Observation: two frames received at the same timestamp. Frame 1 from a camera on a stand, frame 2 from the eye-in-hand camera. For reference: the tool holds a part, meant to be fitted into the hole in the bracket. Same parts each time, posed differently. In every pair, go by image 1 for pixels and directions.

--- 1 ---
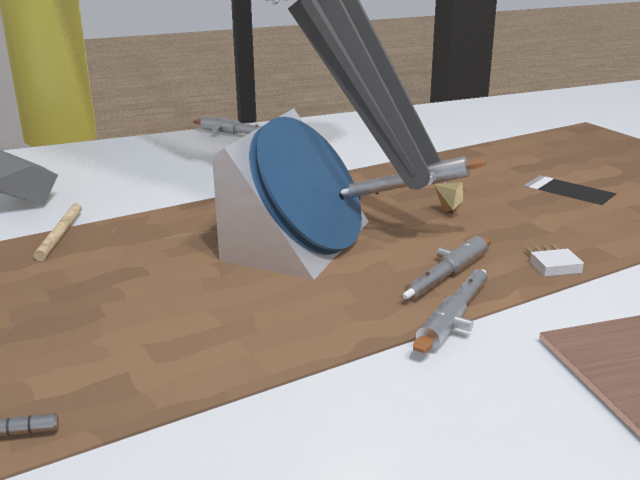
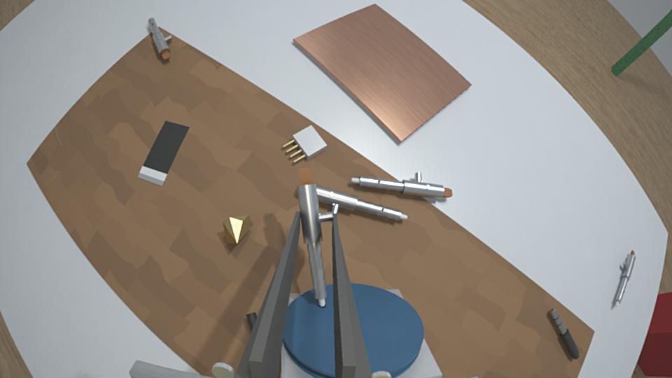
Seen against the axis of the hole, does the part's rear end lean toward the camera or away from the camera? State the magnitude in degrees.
Away, 10°
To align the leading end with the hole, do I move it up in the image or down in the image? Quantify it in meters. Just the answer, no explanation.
Down, 0.0017 m
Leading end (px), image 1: (341, 192)
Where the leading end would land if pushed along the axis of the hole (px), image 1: (340, 194)

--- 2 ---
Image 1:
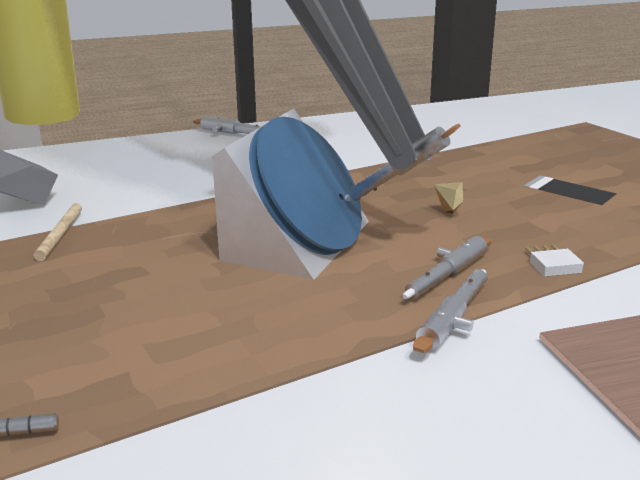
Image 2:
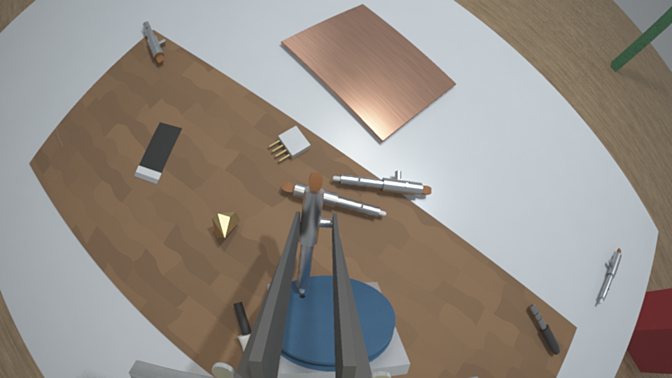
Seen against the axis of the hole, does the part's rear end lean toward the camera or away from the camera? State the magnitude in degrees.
Toward, 5°
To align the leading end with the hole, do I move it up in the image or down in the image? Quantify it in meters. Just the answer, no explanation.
Up, 0.0025 m
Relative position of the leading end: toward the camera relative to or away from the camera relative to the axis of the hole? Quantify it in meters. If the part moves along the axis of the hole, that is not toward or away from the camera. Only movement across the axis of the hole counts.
Away, 0.0006 m
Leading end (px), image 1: (346, 199)
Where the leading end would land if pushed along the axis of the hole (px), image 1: (344, 200)

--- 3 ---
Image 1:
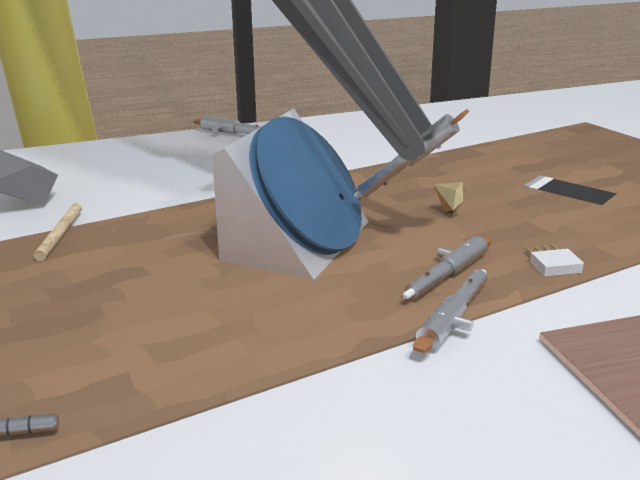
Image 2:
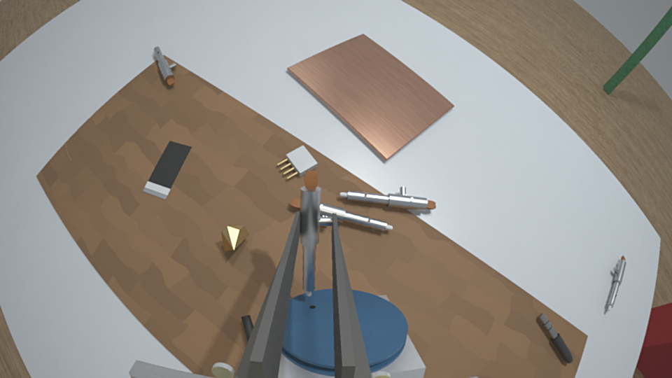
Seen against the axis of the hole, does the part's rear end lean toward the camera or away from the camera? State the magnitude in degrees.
Toward, 1°
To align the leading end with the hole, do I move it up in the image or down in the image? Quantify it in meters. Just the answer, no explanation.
Up, 0.0041 m
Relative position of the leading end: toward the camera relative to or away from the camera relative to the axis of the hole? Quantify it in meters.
Away, 0.0026 m
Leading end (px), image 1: (355, 196)
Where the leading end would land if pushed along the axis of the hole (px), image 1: (347, 201)

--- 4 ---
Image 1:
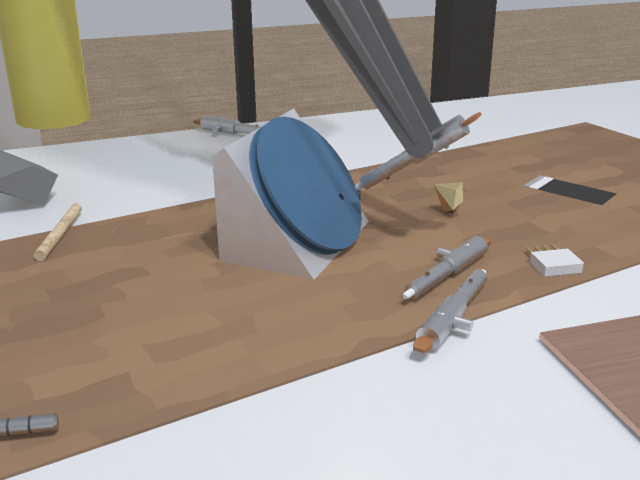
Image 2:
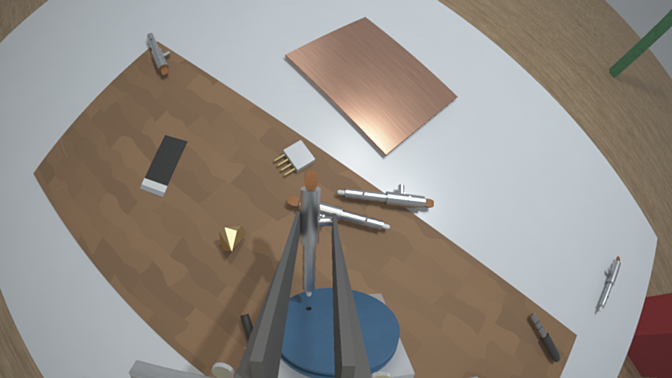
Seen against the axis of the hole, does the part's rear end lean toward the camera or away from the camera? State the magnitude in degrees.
0°
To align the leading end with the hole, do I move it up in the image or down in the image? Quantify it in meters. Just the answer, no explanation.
0.0000 m
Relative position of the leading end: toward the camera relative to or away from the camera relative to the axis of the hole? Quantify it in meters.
0.0000 m
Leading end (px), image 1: (356, 187)
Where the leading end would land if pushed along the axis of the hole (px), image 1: (341, 196)
